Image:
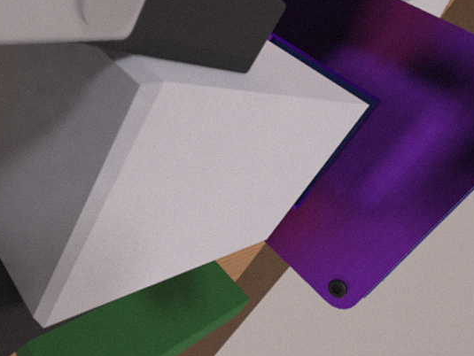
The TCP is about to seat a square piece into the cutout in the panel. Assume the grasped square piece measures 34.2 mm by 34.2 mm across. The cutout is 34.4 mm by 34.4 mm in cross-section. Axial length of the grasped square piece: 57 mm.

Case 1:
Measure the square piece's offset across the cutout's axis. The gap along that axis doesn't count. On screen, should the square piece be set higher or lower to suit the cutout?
higher
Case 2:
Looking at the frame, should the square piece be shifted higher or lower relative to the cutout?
Higher
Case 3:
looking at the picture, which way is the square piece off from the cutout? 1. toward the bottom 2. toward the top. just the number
1
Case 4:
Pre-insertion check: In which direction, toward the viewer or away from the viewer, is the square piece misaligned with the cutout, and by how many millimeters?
Toward the viewer, 7.3 mm
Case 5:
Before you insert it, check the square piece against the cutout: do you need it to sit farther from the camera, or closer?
Farther
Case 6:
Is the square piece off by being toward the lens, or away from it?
Toward the lens, 7.3 mm.
